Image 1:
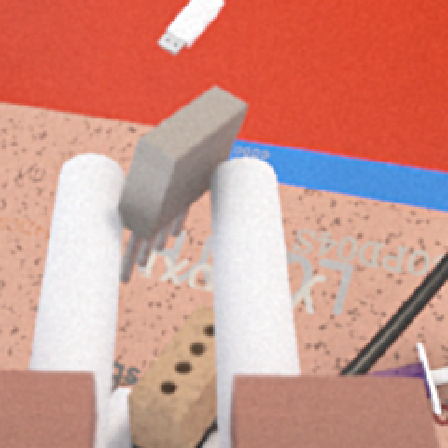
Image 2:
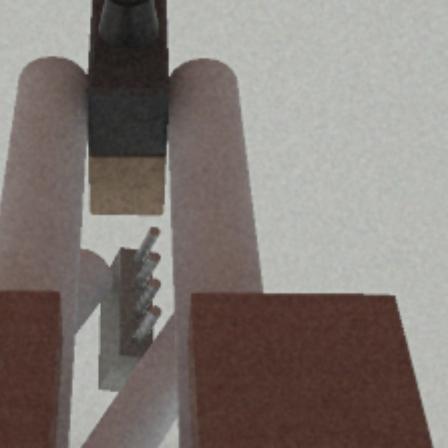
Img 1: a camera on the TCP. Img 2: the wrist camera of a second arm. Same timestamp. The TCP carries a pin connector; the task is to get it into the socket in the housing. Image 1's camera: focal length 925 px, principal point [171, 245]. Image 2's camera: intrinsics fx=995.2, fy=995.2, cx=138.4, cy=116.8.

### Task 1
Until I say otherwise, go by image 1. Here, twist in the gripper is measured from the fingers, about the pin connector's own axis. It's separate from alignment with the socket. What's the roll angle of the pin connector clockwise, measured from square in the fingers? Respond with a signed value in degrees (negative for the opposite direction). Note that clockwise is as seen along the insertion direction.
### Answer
31
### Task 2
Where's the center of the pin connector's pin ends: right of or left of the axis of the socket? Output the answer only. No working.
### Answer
left
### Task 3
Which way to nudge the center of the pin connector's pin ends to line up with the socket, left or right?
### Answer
right
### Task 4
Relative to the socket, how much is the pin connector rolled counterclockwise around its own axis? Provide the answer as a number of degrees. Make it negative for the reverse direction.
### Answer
-1
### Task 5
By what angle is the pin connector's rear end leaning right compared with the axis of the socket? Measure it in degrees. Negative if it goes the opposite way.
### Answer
17
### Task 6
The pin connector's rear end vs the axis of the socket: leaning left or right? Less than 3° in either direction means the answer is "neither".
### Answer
right
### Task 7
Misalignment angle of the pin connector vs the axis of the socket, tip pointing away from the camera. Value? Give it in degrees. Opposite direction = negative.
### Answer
1
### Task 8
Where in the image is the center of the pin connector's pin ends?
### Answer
[149, 254]
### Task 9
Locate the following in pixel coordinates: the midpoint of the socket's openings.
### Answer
[190, 357]
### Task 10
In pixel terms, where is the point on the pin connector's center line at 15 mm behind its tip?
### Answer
[175, 181]
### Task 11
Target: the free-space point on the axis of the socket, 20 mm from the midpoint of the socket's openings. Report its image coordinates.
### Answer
[188, 272]
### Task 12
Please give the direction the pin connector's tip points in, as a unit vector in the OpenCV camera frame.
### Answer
[-0.27, 0.73, 0.63]
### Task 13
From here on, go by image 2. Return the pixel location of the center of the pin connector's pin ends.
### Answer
[155, 270]
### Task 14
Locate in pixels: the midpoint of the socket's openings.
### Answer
[127, 153]
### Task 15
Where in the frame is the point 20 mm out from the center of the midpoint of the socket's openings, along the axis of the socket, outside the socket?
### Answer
[126, 238]
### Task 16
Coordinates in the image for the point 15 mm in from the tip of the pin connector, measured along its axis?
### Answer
[131, 310]
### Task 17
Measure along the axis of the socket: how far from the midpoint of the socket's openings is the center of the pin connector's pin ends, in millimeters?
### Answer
24.2 mm
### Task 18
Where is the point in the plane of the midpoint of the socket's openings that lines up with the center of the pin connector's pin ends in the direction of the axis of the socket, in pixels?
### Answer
[159, 169]
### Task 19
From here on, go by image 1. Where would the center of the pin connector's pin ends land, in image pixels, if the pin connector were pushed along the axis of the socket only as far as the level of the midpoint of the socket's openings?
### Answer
[156, 359]
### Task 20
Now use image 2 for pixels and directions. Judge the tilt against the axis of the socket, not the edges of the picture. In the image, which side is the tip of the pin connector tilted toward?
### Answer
Right
